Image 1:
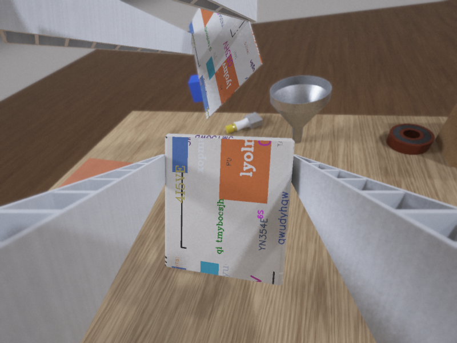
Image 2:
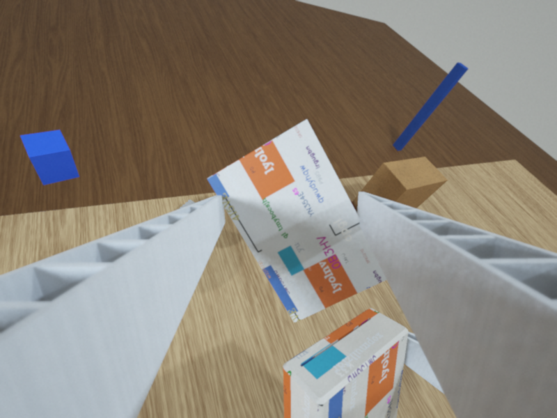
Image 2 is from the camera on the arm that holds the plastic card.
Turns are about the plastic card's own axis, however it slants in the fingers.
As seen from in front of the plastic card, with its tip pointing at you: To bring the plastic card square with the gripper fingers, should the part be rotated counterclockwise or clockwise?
Clockwise
